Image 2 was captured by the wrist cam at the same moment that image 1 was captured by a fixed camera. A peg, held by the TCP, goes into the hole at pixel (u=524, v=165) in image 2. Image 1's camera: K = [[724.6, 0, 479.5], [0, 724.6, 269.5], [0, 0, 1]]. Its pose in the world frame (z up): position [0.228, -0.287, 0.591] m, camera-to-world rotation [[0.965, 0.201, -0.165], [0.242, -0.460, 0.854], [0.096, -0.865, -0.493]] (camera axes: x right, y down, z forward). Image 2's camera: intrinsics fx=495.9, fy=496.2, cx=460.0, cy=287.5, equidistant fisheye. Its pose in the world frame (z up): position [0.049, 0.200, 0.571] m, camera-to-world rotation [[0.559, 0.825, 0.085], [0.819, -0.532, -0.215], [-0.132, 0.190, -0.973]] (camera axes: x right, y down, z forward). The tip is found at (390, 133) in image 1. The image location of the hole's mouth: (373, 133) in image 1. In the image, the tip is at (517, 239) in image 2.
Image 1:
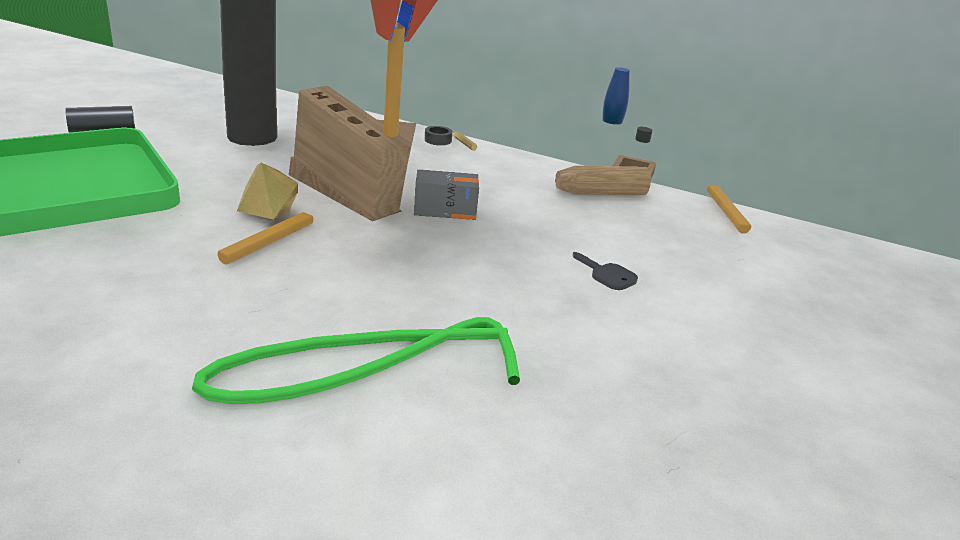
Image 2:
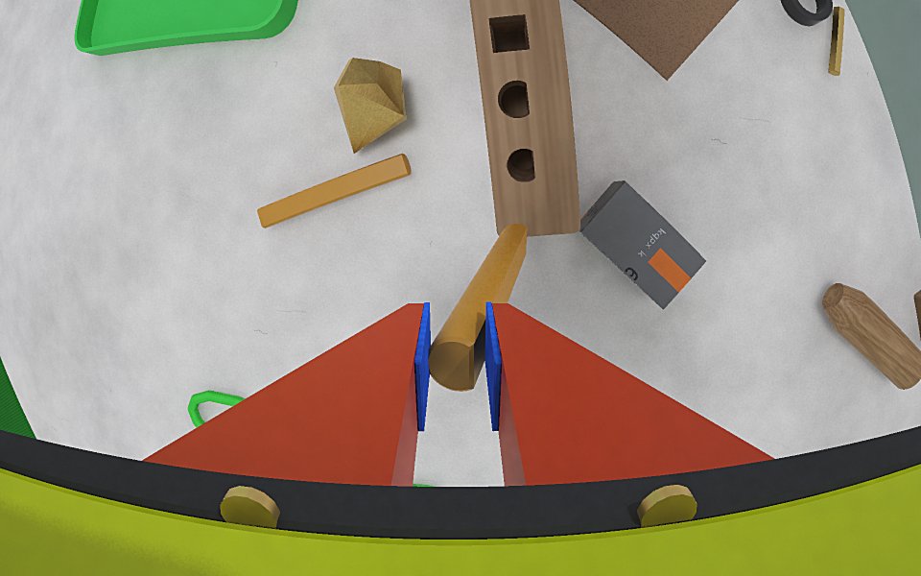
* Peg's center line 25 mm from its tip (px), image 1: (392, 102)
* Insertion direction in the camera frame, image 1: [-0.22, 0.79, 0.58]
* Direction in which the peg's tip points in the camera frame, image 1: [-0.13, 0.74, 0.65]
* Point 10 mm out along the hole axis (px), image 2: (524, 169)
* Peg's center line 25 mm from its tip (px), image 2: (505, 263)
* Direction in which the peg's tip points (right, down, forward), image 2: [0.23, -0.35, 0.91]
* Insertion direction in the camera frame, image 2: [0.11, -0.35, 0.93]
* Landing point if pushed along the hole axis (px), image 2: (517, 231)
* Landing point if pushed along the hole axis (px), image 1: (388, 147)
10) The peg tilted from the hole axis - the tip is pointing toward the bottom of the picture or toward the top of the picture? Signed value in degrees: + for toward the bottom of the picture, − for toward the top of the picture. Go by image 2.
-1
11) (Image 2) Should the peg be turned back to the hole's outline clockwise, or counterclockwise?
counterclockwise
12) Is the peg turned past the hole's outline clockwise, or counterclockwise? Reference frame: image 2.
clockwise
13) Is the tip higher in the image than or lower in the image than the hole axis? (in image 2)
Lower
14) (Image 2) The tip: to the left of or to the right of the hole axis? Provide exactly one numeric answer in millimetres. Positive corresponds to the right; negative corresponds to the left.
-1.6
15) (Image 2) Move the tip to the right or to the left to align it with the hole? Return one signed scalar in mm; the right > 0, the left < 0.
1.6
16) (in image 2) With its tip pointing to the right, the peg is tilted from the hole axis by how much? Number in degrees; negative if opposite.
7
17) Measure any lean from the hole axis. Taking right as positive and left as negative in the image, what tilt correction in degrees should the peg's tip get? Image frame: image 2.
-7°
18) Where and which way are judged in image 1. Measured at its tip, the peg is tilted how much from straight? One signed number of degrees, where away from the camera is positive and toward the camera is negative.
+5°
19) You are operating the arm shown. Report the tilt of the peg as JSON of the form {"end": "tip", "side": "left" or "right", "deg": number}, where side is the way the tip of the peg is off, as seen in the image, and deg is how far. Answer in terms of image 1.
{"end": "tip", "side": "right", "deg": 5}
